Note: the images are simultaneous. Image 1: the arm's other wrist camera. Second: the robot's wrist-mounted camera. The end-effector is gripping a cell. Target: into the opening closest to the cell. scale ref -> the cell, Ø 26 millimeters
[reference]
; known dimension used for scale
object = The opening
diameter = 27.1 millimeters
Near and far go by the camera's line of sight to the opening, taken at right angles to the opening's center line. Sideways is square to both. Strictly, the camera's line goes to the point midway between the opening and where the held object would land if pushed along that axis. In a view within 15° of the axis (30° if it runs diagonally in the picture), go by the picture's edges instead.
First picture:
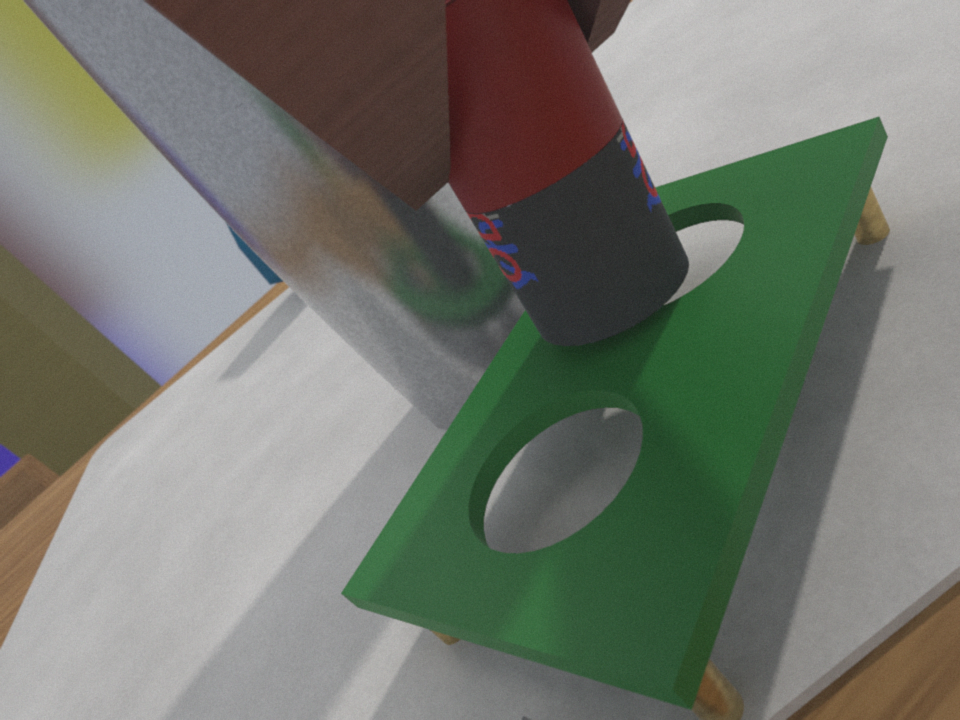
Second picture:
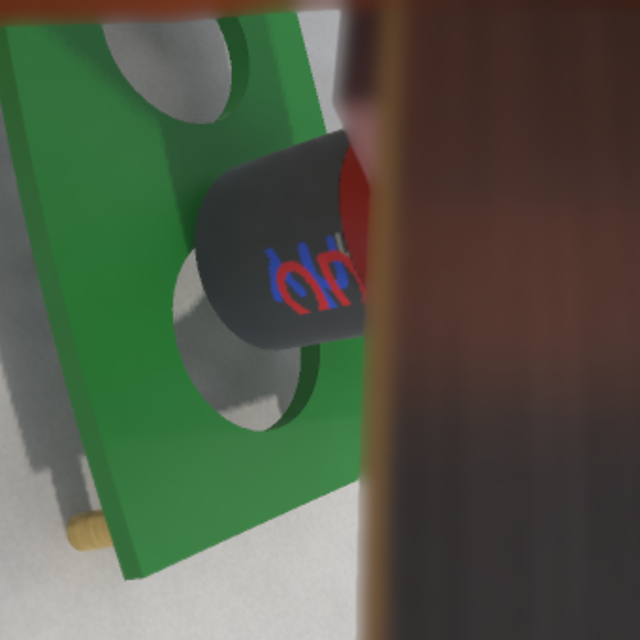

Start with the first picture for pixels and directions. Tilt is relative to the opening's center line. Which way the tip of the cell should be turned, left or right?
It should be turned to the right.
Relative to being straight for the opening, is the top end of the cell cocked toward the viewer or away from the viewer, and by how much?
Away from the viewer, 2°
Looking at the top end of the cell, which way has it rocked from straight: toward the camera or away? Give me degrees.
Away from the camera, 2°
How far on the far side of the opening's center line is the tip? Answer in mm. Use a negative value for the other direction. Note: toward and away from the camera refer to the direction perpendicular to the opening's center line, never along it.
-3.8
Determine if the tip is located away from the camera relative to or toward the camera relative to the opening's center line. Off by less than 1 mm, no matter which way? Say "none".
toward
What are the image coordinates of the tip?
[611, 295]
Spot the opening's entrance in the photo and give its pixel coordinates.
[662, 257]
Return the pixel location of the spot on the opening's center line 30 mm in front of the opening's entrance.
[564, 102]
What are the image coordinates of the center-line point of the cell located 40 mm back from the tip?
[487, 64]
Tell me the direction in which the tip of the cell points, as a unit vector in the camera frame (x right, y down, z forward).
[0.50, 0.76, 0.42]
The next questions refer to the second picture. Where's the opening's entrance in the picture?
[251, 329]
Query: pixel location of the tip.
[266, 256]
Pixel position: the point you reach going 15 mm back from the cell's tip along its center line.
[350, 234]
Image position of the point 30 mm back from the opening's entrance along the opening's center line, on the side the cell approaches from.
[439, 270]
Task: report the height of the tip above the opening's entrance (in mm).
1.3 mm
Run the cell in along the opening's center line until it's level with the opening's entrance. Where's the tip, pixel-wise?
[259, 259]
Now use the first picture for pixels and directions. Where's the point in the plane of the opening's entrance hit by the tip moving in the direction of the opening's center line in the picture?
[615, 301]
